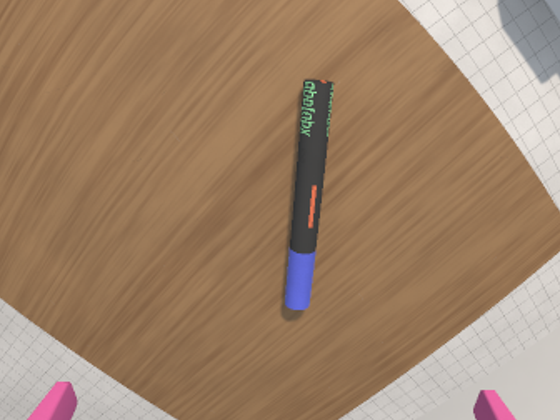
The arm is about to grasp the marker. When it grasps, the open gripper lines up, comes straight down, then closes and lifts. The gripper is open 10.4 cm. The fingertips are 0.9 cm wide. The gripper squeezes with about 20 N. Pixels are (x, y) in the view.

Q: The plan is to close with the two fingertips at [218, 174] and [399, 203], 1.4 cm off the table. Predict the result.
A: It slips out of the fingers as they lift.
